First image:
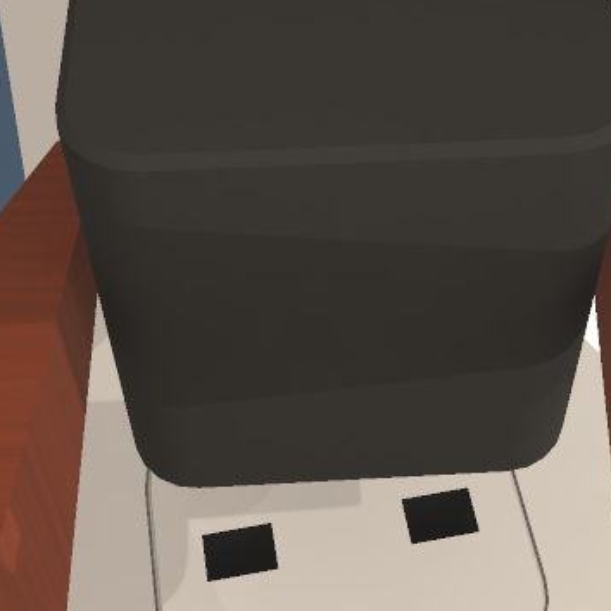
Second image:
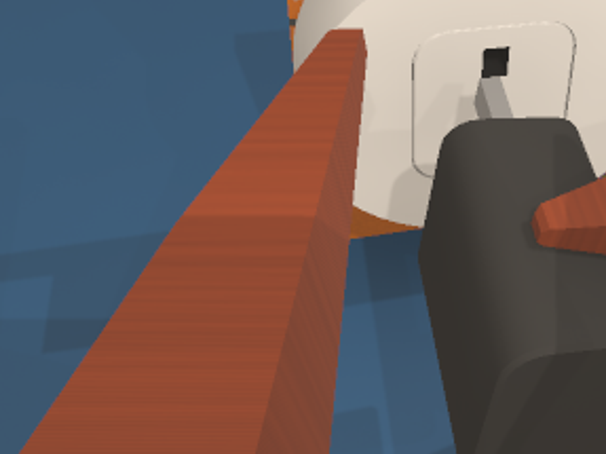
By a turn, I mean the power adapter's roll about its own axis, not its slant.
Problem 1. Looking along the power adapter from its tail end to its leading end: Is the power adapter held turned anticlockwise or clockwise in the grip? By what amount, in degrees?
3° anticlockwise

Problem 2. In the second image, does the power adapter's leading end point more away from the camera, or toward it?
away

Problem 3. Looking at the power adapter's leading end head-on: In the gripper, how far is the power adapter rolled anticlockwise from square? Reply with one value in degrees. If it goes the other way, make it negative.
-3

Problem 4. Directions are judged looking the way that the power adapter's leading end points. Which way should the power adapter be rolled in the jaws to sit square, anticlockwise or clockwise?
clockwise
